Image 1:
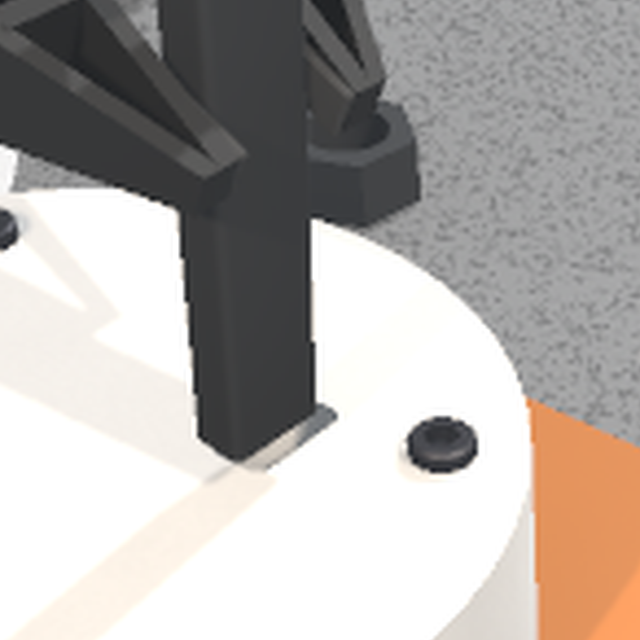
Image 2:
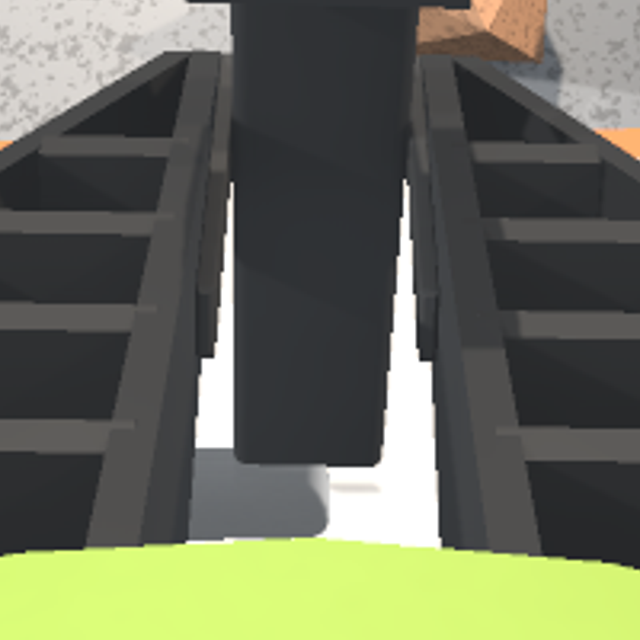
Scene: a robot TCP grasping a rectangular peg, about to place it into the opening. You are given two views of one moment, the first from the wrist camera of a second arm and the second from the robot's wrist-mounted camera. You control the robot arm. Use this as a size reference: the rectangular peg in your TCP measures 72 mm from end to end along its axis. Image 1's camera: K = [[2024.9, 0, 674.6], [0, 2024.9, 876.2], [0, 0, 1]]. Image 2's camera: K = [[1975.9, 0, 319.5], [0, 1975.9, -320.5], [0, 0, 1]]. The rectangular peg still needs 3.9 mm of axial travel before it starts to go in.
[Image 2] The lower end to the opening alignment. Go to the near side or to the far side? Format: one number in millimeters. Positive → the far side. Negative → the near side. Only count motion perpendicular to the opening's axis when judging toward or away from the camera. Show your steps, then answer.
Image 2: lower end at [308, 433], opening at [248, 492]
Image 1: lower end at [258, 426], opening at [276, 431]
Let g be the gap along the axis, d the offset away from image 2's camera, and s the offset to the right in image 2
s ≈ 4.1 mm
In image 2 it looks 3.4 mm out along the axis: 0.37 g + 0.93 d - 0.04 s = 3.4
In image 1 it looks 0.6 mm out along the axis: 0.81 g - 0.43 d - 0.4 s = 0.6
Solving: g = 4.0 mm, d = 2.3 mm
Answer: -2.3
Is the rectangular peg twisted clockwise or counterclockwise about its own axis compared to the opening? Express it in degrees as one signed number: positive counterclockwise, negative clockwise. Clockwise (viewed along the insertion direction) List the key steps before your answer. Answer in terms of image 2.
Across its lower end, its midline runs from [242, 432] to [374, 435]
Matched to the opening, that would run from [242, 434] to [374, 432]
So it's rolled about 2° clockwise
Answer: -2
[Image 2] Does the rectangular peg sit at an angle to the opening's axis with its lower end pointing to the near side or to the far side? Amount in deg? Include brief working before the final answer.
If it were straight, the rectangular peg would be seen about 23° from end-on
It's seen about 30° from end-on
Its rear end leans 30 - 23 = 7° to the far side, so its lower end points to the near side
Answer: 7° to the near side
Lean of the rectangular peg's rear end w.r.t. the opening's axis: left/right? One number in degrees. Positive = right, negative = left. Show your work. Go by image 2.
Lower end at [308, 433]
30 mm back along its center line: [319, 155]
If it were straight, that would be at [310, 209]
The difference has a component of 9.9 px right
At about 17.47 px/mm, that's 9.9 / 17.47 = 0.6 mm
Its rear end leans asin(0.6 / 30) = 1° that way, so its lower end points left
Answer: 1
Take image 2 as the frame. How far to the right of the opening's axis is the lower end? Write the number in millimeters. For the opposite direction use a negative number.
4.1
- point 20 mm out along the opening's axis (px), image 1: [246, 226]
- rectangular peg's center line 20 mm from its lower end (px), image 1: [245, 227]
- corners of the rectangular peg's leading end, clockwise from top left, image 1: [202, 440], [277, 390], [313, 413], [238, 464]
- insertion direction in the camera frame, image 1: [-0.03, 0.66, 0.75]
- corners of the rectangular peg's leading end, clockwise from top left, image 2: [243, 403], [374, 407], [374, 464], [240, 461]
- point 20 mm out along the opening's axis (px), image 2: [243, 360]
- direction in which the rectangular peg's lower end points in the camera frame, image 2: [-0.02, 0.78, 0.63]
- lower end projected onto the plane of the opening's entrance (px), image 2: [308, 457]
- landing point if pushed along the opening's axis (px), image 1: [264, 464]
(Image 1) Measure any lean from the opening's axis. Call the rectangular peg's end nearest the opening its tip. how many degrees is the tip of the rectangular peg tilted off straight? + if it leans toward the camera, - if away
-6°
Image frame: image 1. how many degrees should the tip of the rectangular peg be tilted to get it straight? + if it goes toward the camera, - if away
+6°
